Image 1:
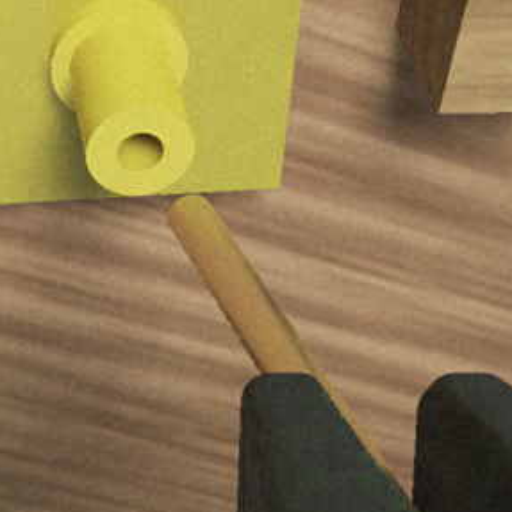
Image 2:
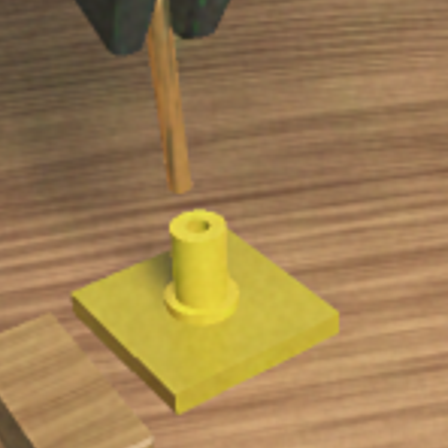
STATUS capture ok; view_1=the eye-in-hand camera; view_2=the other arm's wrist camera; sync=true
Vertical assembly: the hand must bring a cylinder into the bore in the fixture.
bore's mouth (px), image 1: (140, 152)
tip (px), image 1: (189, 214)
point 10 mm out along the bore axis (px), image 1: (154, 211)
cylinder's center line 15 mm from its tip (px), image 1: (242, 296)
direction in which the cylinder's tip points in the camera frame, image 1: [-0.17, -0.49, 0.85]
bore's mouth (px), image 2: (197, 226)
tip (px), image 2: (179, 185)
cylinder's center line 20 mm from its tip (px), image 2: (168, 101)
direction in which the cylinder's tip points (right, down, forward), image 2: [0.06, 0.58, 0.82]
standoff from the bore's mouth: 10.4 mm
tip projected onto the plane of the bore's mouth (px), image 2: (182, 231)
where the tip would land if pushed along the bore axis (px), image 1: (172, 152)
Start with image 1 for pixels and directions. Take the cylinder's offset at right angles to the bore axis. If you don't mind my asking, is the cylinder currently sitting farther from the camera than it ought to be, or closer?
farther
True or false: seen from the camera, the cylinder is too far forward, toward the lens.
False
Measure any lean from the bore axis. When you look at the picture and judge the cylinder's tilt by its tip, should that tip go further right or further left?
The tip should go further right.
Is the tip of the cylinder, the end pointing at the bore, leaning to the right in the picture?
No
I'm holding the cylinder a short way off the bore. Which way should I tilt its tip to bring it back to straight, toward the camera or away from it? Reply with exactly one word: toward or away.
toward
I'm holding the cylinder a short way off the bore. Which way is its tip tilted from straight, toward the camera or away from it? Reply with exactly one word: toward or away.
away
